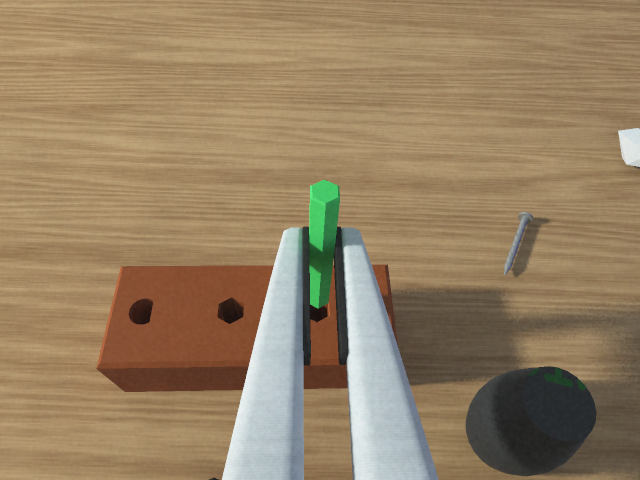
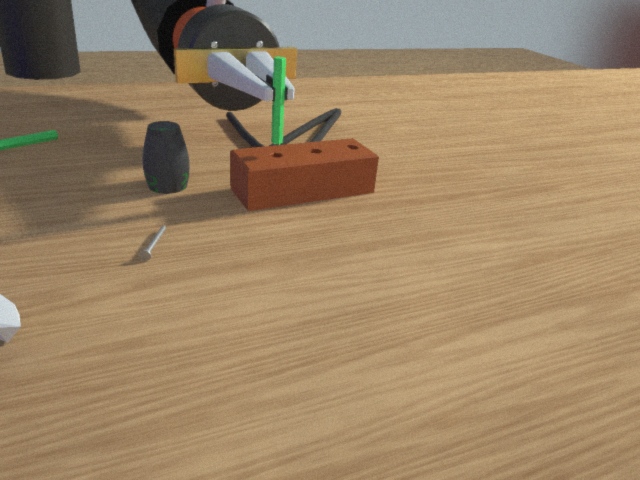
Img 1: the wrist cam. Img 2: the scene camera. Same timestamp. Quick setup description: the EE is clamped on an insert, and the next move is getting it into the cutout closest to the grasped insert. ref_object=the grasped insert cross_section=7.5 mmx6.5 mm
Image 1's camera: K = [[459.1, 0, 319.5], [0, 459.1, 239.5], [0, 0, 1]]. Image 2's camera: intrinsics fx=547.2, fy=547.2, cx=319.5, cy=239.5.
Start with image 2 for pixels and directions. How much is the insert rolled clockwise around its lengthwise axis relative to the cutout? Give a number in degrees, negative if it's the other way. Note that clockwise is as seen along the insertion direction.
0
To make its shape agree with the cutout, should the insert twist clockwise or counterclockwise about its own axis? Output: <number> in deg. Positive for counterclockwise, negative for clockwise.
0
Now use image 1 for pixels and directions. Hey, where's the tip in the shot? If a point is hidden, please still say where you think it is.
(318, 298)
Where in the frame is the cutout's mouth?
(317, 309)
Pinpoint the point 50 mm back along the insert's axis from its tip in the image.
(324, 201)
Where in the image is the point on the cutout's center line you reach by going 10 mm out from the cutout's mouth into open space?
(317, 296)
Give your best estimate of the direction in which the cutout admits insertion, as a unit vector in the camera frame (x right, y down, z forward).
[-0.03, 0.54, 0.84]
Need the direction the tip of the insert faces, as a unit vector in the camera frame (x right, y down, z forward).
[-0.03, 0.54, 0.84]
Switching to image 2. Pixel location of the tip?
(276, 142)
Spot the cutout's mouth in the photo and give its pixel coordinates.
(276, 155)
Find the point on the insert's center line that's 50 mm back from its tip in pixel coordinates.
(279, 63)
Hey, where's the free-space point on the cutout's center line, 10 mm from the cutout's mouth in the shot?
(277, 140)
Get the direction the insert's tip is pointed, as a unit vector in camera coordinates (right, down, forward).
[-0.07, 0.86, 0.50]
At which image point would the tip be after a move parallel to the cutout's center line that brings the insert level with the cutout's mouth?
(276, 155)
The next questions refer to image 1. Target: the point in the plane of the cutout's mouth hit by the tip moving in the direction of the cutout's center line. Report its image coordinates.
(317, 309)
